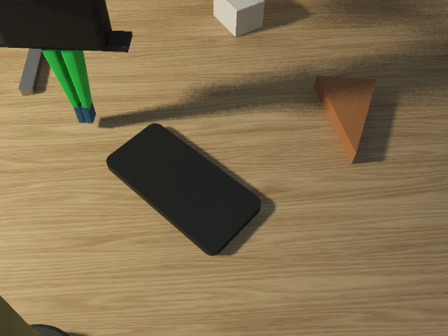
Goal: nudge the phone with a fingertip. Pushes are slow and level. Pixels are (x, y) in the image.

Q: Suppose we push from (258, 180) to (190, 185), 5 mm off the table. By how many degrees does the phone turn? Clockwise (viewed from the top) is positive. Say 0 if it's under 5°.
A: 18
